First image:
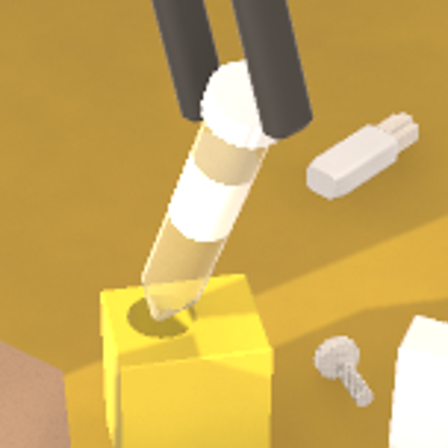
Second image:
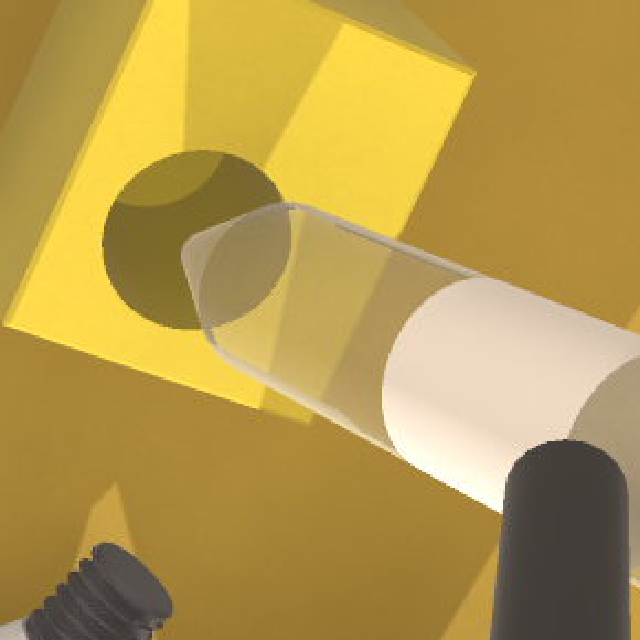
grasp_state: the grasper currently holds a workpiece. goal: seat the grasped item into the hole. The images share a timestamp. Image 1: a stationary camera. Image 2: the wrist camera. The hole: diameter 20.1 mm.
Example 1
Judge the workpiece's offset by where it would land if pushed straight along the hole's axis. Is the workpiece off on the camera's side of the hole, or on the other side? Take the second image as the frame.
the other side
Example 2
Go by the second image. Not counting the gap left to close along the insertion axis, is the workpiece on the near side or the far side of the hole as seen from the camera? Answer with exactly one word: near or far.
far
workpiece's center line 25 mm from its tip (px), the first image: (180,264)
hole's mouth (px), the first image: (161,315)
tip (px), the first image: (158,314)
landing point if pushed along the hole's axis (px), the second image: (198,250)
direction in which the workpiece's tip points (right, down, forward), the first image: [-0.19, 0.56, 0.80]
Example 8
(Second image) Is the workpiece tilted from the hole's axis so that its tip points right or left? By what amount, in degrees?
20 degrees left
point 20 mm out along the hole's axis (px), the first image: (160,261)
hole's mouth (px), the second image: (198,241)
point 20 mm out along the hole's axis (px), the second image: (227,307)
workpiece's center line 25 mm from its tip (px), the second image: (326,311)
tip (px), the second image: (199,252)
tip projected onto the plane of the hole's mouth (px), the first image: (158,317)
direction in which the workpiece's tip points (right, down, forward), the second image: [-0.61, -0.16, 0.77]
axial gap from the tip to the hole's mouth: 0.9 mm
